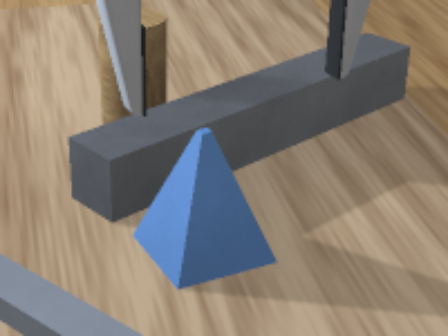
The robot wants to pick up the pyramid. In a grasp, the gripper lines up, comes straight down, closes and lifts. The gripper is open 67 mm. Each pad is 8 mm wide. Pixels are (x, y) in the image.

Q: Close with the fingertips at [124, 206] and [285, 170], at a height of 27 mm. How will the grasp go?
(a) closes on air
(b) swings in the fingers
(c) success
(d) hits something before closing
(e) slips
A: c
